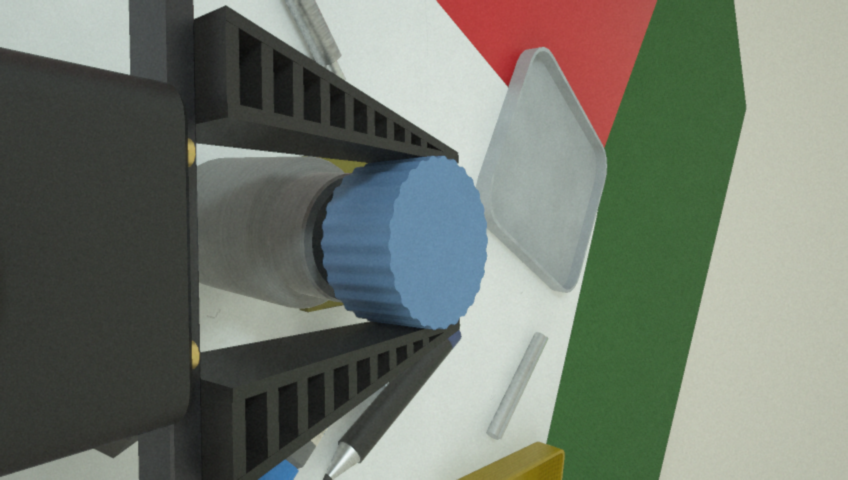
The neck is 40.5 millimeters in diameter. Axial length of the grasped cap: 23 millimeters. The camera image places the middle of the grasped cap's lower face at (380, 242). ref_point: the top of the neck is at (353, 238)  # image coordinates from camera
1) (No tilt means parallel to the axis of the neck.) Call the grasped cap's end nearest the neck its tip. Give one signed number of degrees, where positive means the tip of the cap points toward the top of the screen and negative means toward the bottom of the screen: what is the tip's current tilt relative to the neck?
-4.8
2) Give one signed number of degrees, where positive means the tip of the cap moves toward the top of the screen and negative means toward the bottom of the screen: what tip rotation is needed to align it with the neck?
4.8
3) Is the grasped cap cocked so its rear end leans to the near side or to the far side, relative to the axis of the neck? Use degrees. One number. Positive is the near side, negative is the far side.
-1.7
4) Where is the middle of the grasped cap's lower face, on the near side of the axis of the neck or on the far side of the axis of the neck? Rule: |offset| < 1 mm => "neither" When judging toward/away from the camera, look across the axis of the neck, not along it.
neither
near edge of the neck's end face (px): (304, 232)
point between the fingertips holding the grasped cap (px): (435, 240)
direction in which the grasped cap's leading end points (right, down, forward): [-0.80, -0.01, 0.60]
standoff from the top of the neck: 11.5 mm
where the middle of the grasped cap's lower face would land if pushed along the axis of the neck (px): (353, 238)
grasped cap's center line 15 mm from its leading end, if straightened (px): (419, 246)
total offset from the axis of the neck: 0.2 mm
